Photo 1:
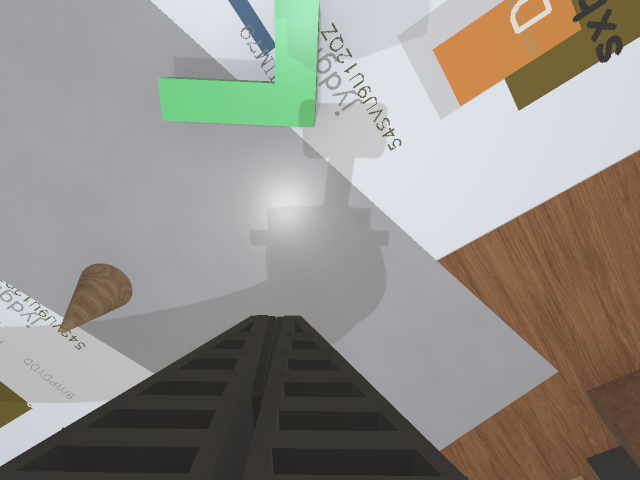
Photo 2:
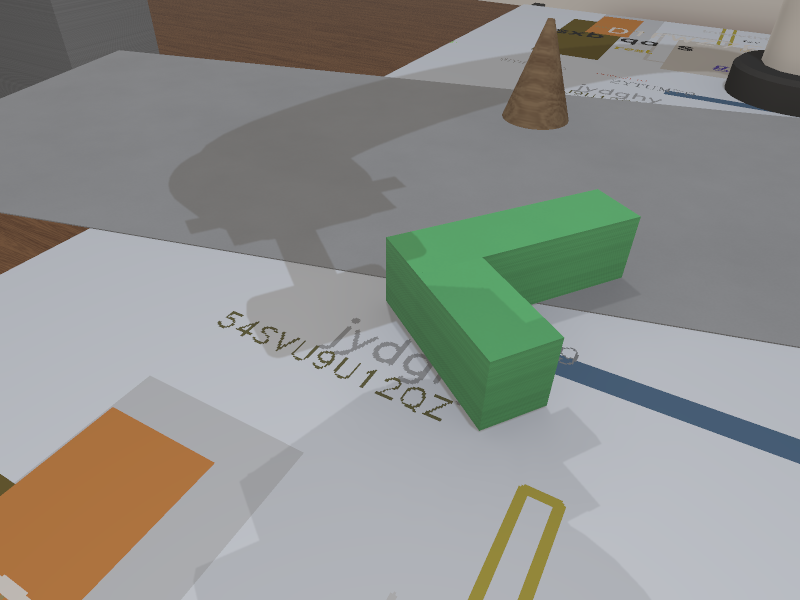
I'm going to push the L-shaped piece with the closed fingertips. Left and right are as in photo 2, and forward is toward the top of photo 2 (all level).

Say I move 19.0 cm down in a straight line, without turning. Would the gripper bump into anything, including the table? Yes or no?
Yes
